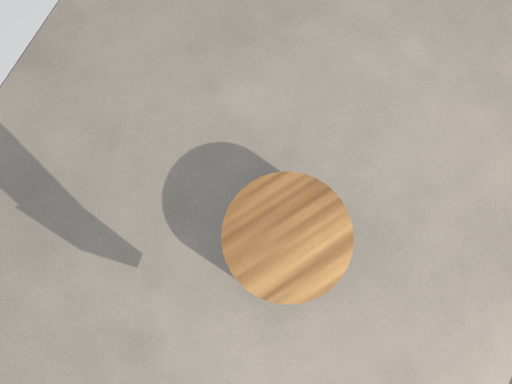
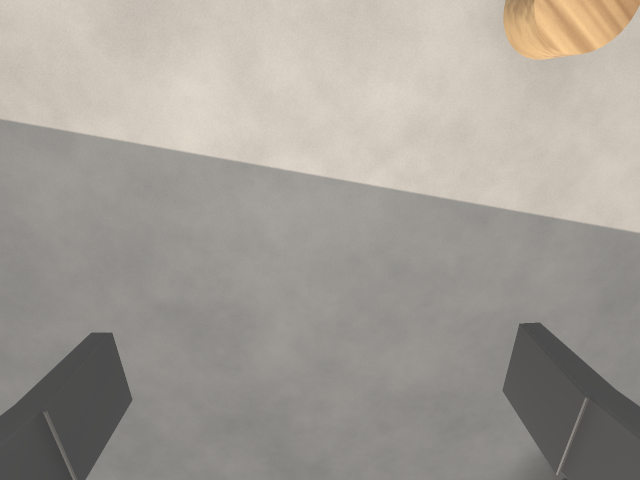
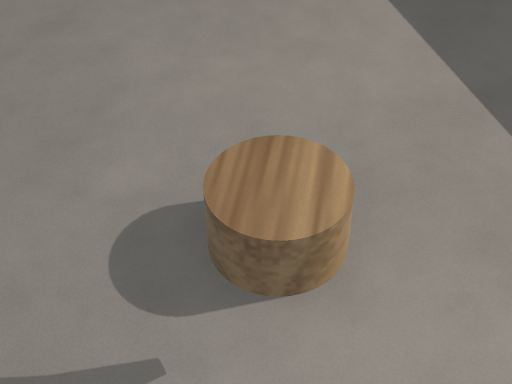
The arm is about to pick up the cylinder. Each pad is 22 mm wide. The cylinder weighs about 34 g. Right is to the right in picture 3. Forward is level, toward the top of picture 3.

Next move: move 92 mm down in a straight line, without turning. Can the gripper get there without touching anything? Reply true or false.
true
